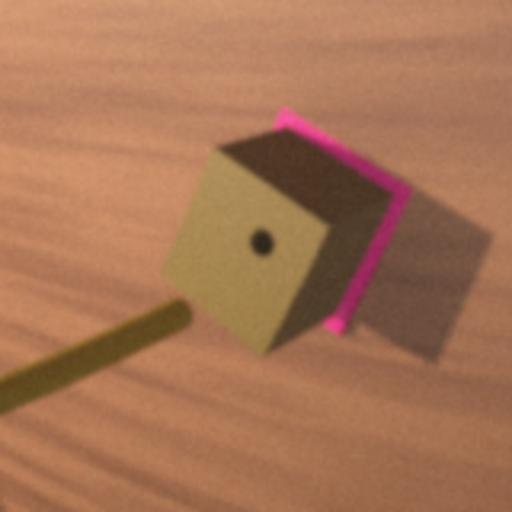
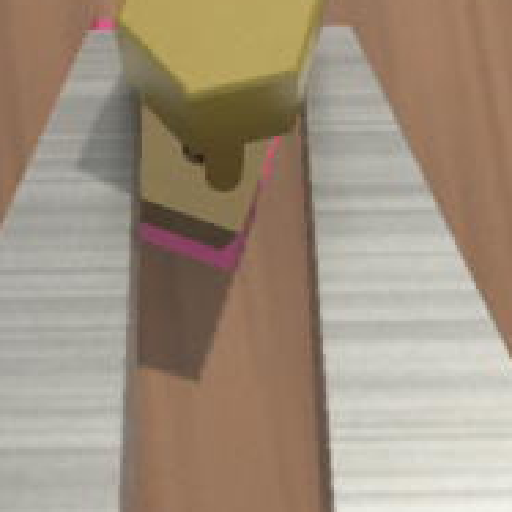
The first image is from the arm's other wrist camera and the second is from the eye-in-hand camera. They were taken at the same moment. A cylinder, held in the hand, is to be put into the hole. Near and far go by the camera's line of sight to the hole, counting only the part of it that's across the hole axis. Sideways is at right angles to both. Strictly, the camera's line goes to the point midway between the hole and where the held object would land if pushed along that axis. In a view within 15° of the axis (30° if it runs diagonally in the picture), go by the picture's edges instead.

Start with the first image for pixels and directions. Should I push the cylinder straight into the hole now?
No. Tilt the cylinder's back end 3° toward the top of the picture and 8° to the near side, pivoting on its leading end. Move the cylinder 4.2 mm toward the top of the picture and 5.6 mm to the far side. Then push it straight in.
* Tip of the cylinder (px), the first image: (184, 310)
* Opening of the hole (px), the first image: (262, 243)
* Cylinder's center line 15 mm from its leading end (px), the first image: (86, 358)
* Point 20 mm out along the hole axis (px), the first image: (170, 280)
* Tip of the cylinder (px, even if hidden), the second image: (223, 174)
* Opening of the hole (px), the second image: (200, 147)
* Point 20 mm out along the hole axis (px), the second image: (219, 119)
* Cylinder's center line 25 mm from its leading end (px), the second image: (223, 117)
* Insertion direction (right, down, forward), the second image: [-0.13, 0.27, 0.96]
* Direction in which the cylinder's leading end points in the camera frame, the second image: [0.00, 0.34, 0.94]
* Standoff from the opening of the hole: 25.6 mm
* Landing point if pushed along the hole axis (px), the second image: (198, 204)
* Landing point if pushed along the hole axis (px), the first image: (302, 257)

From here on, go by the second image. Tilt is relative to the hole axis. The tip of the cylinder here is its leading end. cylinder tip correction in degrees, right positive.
-7
